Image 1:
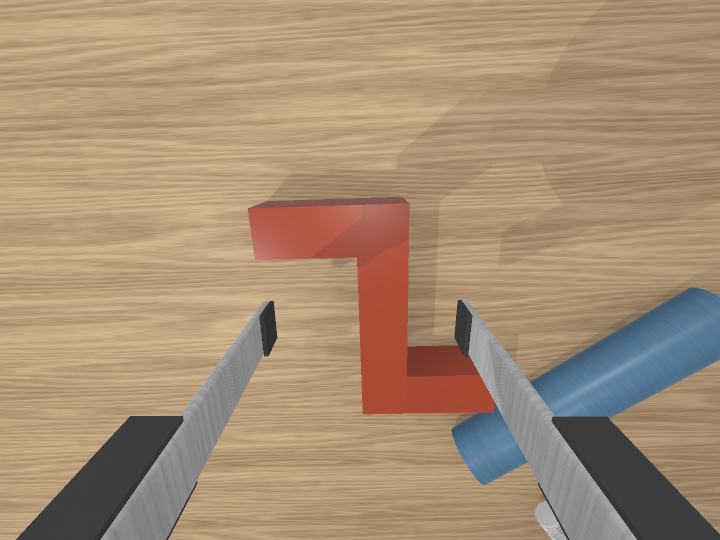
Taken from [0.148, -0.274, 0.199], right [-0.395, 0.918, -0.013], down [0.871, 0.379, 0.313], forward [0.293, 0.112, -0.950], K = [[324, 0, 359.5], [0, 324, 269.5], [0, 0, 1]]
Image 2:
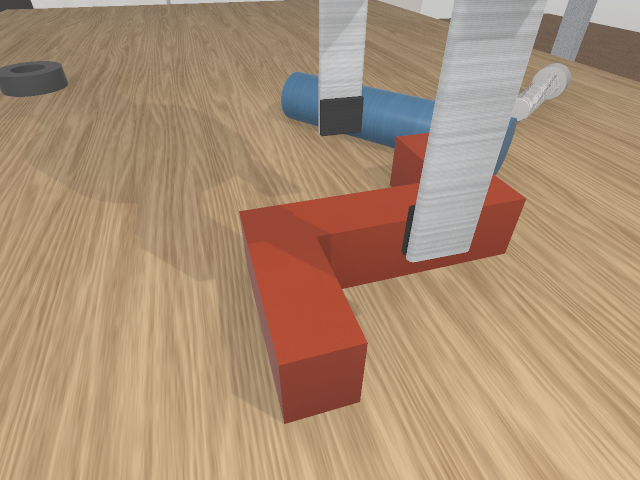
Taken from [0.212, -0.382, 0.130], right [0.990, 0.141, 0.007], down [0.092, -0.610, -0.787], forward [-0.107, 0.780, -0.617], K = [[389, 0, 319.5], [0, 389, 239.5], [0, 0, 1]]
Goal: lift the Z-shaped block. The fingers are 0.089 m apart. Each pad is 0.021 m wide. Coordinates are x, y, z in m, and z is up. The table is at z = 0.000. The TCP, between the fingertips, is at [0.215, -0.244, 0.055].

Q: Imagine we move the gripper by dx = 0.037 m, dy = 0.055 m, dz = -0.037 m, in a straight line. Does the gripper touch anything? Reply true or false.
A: true

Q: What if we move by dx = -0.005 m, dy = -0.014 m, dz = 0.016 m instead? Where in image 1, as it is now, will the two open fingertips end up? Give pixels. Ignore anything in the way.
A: [239, 315] and [441, 315]

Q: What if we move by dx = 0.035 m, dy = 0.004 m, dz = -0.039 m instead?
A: [279, 339] and [417, 339]
